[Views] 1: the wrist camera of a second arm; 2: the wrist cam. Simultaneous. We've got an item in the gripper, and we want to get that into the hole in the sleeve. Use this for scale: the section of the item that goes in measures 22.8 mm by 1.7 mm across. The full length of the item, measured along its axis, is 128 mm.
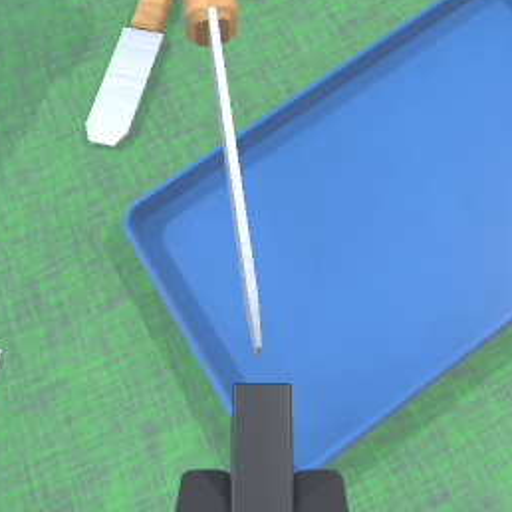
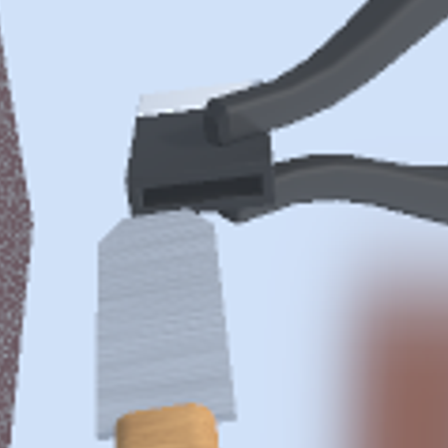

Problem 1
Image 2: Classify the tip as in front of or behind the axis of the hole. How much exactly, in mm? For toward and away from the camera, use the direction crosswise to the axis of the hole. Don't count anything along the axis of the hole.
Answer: 3 mm behind
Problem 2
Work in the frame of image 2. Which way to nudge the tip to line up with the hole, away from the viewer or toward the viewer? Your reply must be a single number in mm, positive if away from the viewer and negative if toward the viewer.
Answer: -3
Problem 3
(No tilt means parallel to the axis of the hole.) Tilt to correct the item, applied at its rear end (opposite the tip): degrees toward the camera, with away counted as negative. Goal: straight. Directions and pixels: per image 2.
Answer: 8°
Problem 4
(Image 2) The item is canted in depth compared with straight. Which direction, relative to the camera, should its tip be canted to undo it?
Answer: Away from the camera
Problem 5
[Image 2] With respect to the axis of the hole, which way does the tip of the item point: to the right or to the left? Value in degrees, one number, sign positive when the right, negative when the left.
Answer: -4
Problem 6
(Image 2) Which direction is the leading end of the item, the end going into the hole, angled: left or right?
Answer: left
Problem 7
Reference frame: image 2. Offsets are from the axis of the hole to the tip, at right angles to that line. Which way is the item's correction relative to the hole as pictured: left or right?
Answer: Right
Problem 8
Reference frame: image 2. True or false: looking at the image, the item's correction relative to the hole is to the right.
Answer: True
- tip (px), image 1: (258, 352)
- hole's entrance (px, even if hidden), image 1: (261, 395)
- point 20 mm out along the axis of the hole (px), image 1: (261, 273)
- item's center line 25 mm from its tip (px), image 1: (238, 215)
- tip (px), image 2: (155, 215)
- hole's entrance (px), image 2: (201, 191)
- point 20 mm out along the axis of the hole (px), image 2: (199, 230)
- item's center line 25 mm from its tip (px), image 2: (159, 286)
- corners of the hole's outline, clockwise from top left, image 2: (139, 189), (261, 175), (262, 193), (142, 208)
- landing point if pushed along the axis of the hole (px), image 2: (157, 200)
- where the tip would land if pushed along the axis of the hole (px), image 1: (258, 402)
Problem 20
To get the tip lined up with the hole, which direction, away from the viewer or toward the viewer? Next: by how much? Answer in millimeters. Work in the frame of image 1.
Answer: 9 mm toward
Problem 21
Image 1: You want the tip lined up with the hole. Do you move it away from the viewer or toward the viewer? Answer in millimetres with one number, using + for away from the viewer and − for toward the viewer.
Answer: -9
